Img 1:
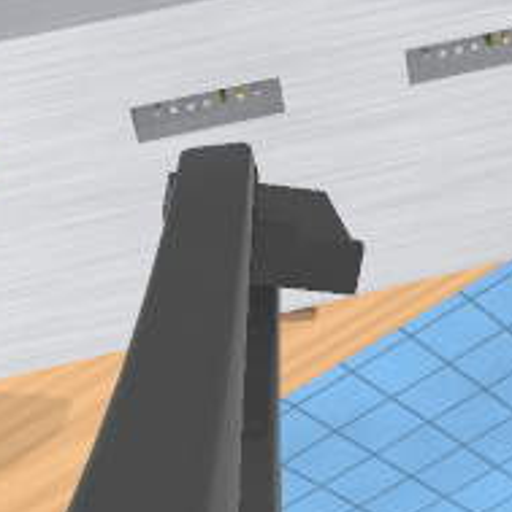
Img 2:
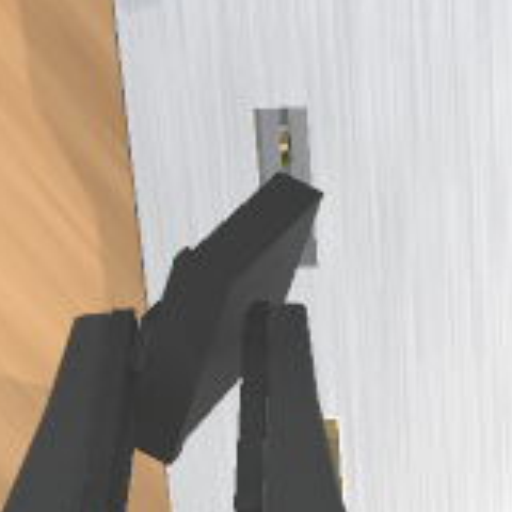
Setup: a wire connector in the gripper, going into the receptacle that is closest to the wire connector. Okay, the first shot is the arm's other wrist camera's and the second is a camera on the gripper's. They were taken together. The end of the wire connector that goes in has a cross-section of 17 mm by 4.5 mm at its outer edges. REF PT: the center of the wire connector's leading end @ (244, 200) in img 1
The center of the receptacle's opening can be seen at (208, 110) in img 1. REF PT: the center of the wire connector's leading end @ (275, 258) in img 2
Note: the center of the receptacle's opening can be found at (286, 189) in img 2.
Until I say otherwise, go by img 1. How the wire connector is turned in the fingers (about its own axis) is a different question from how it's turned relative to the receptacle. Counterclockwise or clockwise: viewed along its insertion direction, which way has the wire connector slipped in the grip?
It has slipped clockwise in the grip.

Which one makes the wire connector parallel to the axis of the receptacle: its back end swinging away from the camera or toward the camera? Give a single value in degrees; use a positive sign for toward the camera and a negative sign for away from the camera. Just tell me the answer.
-21

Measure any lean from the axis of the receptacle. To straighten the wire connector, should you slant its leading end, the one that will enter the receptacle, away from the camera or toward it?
toward

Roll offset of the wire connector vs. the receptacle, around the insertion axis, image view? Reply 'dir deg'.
cw 22

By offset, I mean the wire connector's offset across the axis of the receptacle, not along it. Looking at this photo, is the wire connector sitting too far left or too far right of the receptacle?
It's sitting too far right.

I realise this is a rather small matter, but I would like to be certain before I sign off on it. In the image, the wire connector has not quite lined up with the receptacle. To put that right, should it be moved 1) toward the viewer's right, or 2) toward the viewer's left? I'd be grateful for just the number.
2
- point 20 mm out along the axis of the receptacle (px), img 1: (227, 214)
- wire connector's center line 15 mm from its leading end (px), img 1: (259, 242)
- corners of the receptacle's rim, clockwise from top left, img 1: (129, 108), (278, 76), (285, 112), (138, 143)
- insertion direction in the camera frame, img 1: [-0.23, -0.51, 0.83]
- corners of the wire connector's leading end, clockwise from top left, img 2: (280, 169), (325, 191), (271, 343), (228, 322)
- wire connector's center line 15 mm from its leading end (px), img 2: (202, 333)
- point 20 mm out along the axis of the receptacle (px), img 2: (279, 284)
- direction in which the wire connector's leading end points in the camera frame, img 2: [0.32, -0.33, 0.89]
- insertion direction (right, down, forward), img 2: [-0.05, -0.38, 0.92]
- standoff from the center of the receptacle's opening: 18.7 mm
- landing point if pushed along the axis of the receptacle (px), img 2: (282, 171)
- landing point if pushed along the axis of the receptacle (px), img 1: (224, 104)

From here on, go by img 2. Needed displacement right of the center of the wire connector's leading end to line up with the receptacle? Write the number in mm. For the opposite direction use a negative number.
+0.5

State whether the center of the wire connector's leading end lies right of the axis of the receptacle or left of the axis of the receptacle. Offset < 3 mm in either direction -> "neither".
neither
